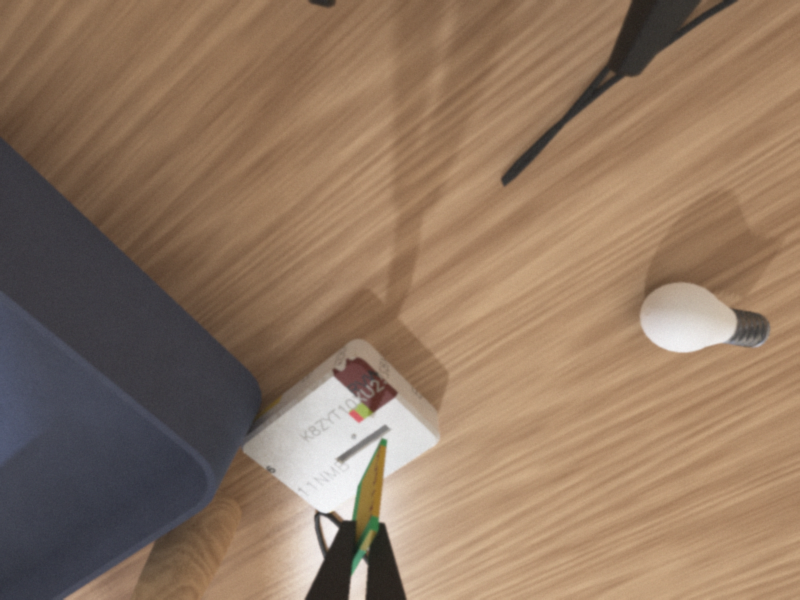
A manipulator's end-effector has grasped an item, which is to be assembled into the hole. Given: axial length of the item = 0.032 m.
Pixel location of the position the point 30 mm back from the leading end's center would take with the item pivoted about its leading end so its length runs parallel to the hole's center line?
(363, 548)
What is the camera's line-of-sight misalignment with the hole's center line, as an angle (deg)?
43°
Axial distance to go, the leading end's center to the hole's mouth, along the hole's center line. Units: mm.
13.5 mm
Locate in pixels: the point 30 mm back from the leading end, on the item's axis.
(359, 550)
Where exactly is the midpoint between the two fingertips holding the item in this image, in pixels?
(363, 527)
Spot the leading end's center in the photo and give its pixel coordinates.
(371, 463)
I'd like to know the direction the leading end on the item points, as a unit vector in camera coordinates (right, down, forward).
[0.05, -0.42, 0.91]
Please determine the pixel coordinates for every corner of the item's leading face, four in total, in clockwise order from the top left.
(381, 437), (387, 439), (362, 487), (357, 485)
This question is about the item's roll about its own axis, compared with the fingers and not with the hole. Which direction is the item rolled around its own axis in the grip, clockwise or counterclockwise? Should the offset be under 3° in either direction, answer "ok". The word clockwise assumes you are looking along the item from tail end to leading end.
Clockwise
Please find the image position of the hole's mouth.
(362, 444)
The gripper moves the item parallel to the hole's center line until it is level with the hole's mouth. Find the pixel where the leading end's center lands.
(374, 435)
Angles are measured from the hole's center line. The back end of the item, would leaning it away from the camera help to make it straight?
No
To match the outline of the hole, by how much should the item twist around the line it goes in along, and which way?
Clockwise, 27°.
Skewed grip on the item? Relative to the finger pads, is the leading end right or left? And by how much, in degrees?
Right, 3°
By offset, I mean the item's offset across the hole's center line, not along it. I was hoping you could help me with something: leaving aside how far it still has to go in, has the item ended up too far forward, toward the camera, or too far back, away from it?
forward
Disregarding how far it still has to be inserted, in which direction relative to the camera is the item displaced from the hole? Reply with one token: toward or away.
toward
